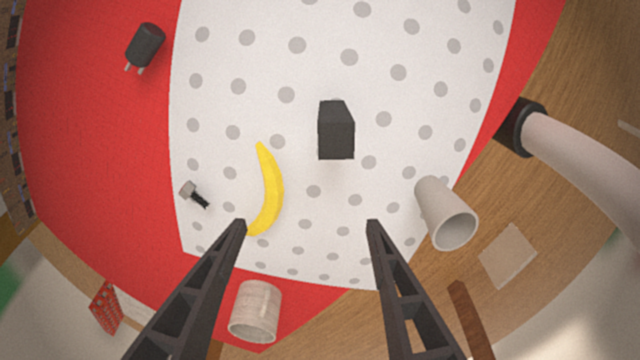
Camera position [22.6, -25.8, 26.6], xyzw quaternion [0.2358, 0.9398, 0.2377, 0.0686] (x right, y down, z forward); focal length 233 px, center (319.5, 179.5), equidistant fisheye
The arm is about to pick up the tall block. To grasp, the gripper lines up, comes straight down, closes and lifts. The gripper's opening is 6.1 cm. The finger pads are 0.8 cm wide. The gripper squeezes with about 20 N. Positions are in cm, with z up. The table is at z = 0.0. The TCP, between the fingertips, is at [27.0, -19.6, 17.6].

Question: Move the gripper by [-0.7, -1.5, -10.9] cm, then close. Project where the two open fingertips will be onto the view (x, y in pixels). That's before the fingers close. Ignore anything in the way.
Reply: [277, 130] and [346, 130]

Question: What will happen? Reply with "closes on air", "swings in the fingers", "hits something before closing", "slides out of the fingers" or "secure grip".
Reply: hits something before closing
